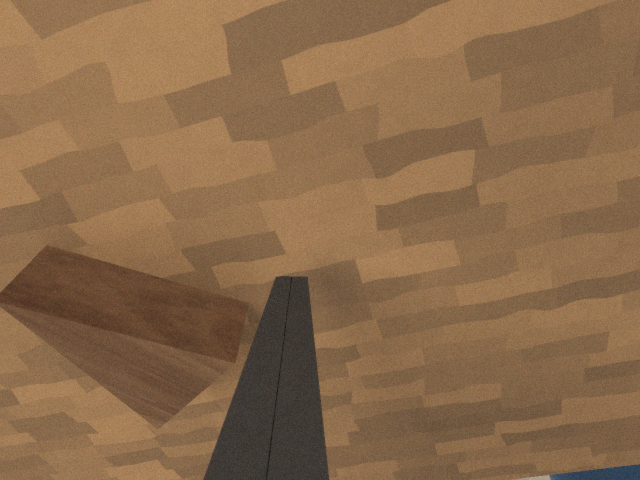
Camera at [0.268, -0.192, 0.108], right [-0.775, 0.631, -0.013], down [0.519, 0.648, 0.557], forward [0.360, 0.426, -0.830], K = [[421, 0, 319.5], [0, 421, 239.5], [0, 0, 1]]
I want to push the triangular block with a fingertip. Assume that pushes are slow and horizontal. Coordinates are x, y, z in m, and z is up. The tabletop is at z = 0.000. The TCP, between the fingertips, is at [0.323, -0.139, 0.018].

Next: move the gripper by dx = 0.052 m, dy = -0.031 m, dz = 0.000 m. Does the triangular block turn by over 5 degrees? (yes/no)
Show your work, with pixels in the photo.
The push goes from [292, 285] to [88, 306].
In the photo, it goes mostly left.
The center of mass is at [149, 337]. Projected to the push's height, it's at [144, 349].
The push's line passes above the center of mass.
Pushing left, above the center of mass, turns it counterclockwise.
Answer: yes
